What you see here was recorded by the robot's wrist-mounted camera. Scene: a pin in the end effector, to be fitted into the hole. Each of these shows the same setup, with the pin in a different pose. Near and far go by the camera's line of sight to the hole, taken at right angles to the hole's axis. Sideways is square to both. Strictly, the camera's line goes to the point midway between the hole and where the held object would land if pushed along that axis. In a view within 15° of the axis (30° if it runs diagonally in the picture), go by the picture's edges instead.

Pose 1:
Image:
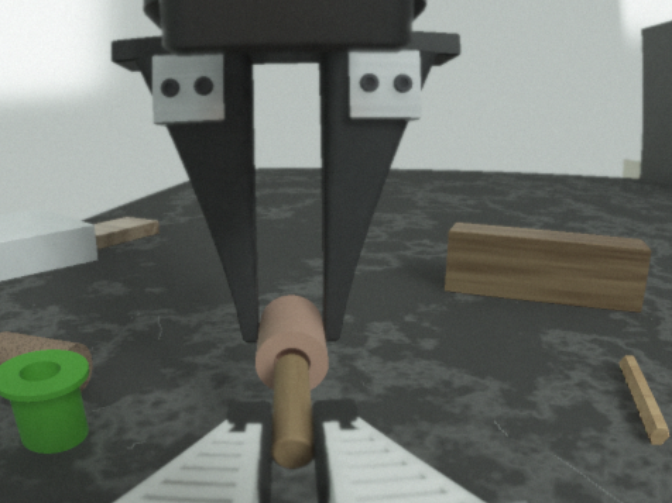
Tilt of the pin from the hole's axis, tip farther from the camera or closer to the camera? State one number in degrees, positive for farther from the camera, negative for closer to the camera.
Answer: 0
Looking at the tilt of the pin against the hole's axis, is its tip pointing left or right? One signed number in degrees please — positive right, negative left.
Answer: 0
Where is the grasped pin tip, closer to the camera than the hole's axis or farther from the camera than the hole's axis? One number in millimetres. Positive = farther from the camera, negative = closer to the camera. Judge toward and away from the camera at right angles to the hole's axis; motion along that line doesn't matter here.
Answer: 0
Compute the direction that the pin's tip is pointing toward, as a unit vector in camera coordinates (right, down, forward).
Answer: [0.00, -0.24, 0.97]
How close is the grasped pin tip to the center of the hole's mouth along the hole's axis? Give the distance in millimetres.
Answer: 2 mm

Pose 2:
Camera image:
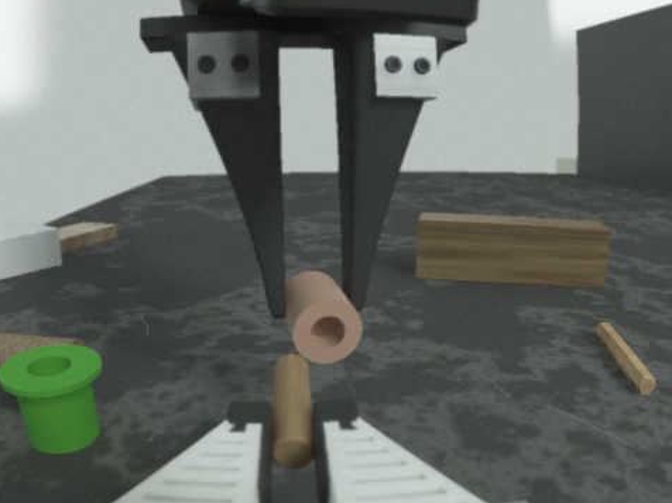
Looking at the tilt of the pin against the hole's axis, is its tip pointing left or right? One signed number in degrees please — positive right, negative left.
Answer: 8
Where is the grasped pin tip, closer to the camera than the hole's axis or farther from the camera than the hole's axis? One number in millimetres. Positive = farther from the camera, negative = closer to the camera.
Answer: 2
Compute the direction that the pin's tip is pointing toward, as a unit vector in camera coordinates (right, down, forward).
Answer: [0.00, -0.24, 0.97]
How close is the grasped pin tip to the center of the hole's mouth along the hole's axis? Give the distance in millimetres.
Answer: 7 mm

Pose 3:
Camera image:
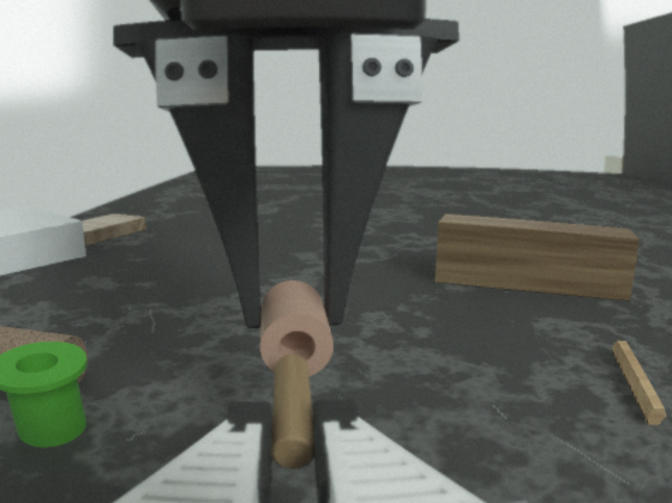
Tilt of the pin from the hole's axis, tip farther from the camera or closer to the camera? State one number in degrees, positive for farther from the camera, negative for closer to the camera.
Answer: 0
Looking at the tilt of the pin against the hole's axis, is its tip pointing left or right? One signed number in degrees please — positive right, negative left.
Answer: 2
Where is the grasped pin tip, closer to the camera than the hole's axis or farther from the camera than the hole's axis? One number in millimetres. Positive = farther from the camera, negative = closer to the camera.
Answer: 4
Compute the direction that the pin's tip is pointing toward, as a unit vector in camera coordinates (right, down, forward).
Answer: [0.00, -0.24, 0.97]
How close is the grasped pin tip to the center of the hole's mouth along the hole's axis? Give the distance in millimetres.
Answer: 3 mm

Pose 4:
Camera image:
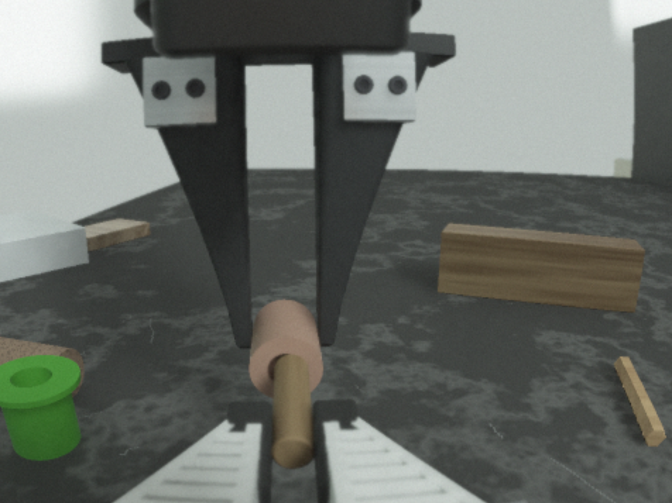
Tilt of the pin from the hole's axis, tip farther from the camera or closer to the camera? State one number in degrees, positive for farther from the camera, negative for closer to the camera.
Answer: 0
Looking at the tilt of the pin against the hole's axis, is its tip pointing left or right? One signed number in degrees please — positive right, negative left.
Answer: 1
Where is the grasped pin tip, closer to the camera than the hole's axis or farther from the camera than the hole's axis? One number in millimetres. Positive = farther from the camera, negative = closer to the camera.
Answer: -1
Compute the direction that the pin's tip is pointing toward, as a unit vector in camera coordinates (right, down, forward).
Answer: [0.00, -0.24, 0.97]
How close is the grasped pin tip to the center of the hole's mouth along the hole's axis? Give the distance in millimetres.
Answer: 0 mm
